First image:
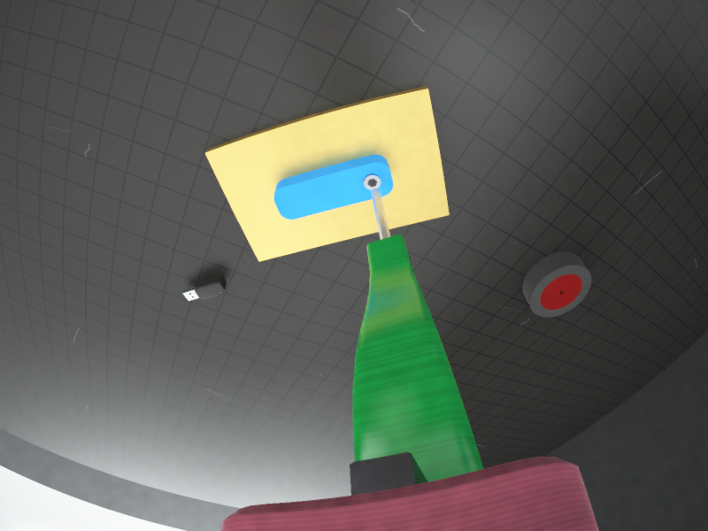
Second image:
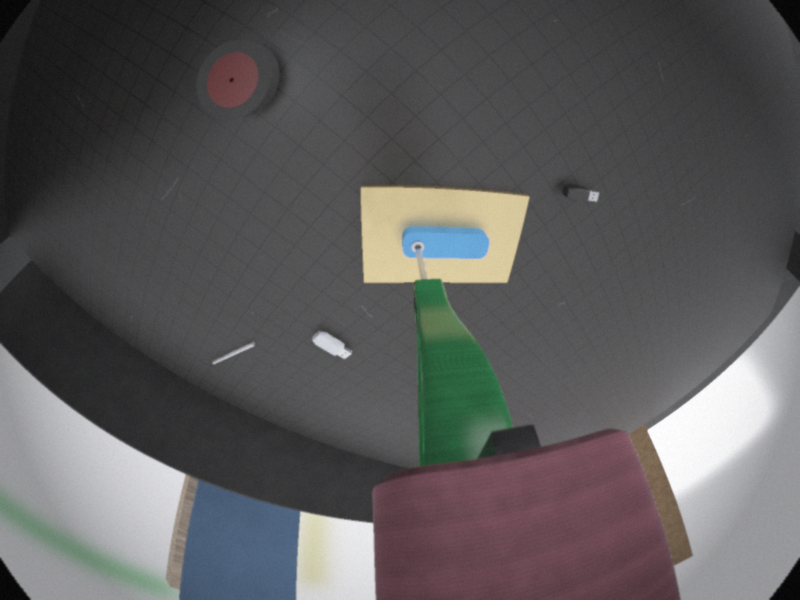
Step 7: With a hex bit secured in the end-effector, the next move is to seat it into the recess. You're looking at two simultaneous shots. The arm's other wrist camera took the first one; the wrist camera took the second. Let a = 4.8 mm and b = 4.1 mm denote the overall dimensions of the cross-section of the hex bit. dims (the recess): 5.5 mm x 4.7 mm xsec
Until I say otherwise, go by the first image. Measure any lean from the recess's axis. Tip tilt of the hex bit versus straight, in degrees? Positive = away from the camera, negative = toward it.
-3°

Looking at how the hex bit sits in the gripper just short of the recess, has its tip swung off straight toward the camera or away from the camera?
Its tip has swung 3° toward the camera.

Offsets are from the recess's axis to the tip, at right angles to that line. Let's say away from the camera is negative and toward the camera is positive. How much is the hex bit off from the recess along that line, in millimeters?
-1.2 mm
